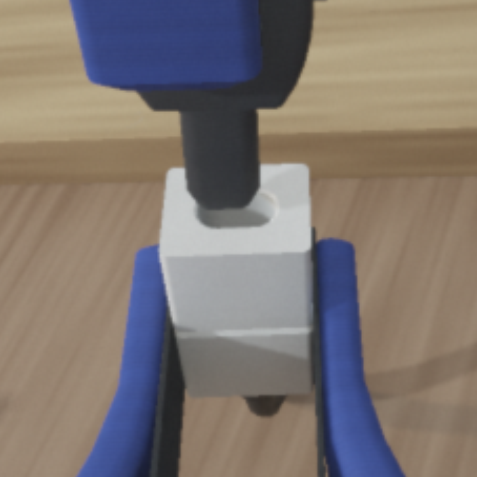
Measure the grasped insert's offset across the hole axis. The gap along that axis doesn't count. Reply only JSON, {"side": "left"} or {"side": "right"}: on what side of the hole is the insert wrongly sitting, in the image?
{"side": "left"}
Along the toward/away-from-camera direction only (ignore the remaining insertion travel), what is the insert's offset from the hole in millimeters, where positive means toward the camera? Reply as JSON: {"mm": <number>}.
{"mm": 1}
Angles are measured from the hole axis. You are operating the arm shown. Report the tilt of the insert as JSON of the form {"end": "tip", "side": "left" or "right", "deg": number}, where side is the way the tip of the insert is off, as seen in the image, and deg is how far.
{"end": "tip", "side": "left", "deg": 2}
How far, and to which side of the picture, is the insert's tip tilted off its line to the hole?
2° to the left
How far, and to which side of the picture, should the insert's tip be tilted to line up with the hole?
2° to the right
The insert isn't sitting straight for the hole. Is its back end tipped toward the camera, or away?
Away
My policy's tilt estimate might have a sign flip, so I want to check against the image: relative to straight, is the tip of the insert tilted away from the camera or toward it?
The tip is tilted toward the camera.
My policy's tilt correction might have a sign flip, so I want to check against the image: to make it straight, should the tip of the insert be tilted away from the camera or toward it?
The tip should be tilted away from the camera.
